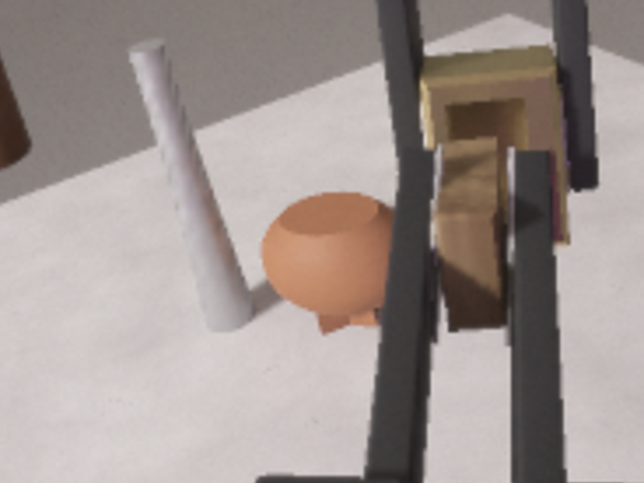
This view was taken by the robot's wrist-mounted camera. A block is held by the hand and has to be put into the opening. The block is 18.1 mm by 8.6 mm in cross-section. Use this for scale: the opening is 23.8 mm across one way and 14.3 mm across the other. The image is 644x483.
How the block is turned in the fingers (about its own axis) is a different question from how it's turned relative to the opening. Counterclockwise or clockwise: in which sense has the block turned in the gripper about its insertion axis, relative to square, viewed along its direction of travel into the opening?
Counterclockwise
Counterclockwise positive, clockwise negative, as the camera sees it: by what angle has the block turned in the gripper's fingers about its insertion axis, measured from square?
7°
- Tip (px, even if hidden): (476, 188)
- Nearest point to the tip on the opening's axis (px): (490, 186)
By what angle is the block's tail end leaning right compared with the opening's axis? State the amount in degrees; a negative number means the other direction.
0
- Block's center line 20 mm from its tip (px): (473, 235)
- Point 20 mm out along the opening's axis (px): (490, 204)
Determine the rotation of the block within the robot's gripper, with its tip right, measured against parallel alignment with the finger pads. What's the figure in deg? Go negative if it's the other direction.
0
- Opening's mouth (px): (490, 163)
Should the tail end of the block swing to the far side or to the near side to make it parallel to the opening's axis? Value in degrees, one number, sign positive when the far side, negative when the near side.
0
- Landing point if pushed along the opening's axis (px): (477, 164)
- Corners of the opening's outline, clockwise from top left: (444, 104), (524, 97), (535, 220), (458, 226)
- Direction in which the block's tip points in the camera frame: [0.03, -0.28, 0.96]
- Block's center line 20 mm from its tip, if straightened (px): (473, 235)
